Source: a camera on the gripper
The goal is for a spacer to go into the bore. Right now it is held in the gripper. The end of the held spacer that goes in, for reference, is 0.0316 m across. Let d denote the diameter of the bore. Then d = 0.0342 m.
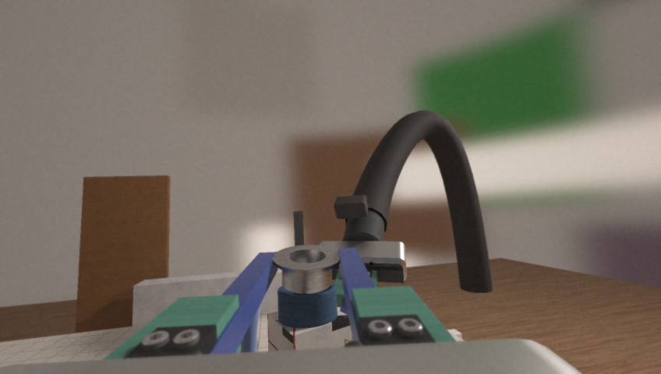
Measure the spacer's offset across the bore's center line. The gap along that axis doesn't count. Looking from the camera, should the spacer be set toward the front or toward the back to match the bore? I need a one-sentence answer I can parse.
It should be set toward the back.

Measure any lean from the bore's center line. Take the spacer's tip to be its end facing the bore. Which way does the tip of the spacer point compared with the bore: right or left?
Left

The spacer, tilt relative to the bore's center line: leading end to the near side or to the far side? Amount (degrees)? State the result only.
11 degrees to the far side
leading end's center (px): (307, 281)
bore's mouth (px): (307, 287)
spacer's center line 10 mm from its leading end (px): (307, 265)
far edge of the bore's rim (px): (306, 280)
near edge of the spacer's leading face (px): (307, 293)
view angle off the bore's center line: 75 degrees
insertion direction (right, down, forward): [0.05, 0.99, -0.11]
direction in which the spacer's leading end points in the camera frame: [-0.01, 1.00, 0.08]
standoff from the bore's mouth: 8 mm
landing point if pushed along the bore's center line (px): (307, 294)
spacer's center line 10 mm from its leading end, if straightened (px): (306, 265)
